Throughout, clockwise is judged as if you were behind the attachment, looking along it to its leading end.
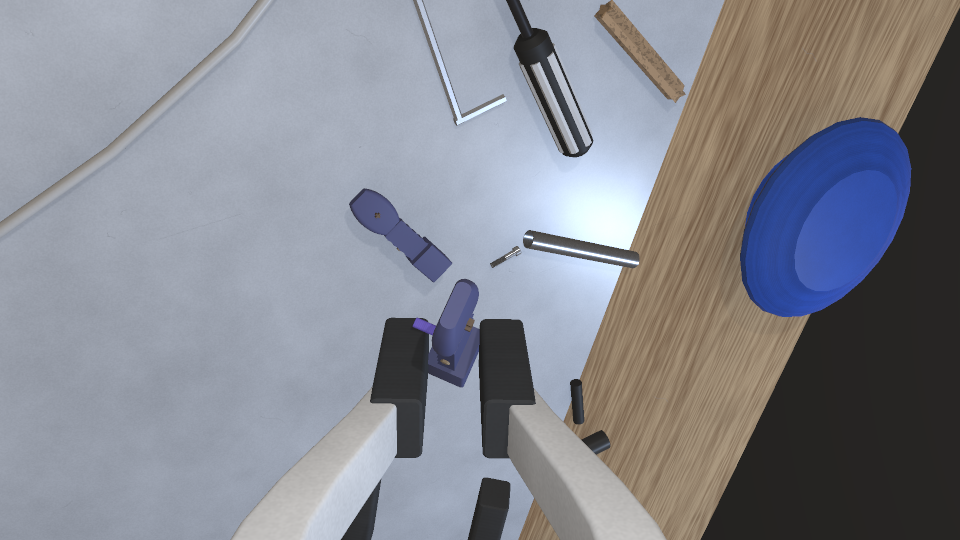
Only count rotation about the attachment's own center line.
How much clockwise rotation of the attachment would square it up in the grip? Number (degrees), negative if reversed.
-23
